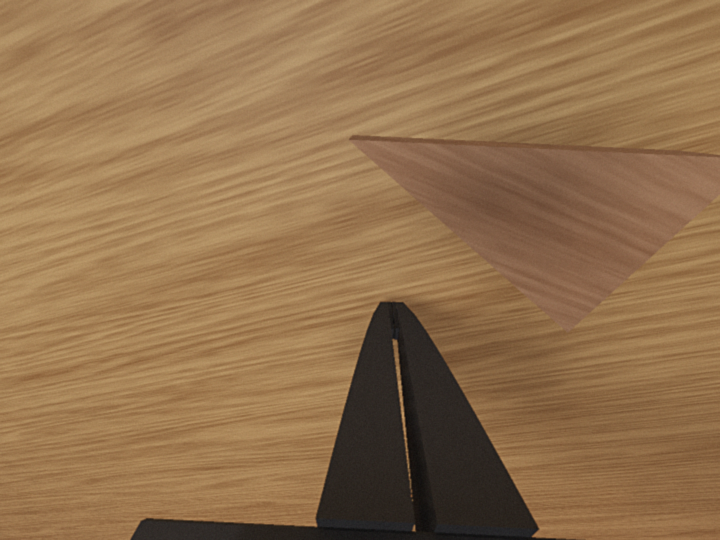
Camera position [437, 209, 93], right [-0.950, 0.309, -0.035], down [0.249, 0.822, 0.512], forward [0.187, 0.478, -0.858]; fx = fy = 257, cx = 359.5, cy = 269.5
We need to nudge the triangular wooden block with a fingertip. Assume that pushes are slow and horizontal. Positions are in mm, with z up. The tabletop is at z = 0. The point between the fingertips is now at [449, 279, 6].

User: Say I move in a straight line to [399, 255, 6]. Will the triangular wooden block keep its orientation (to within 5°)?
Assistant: Yes

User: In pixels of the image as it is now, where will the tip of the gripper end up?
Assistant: [513, 222]

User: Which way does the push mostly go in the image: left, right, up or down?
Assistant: right

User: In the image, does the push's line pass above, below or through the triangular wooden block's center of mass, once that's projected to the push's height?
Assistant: Through it
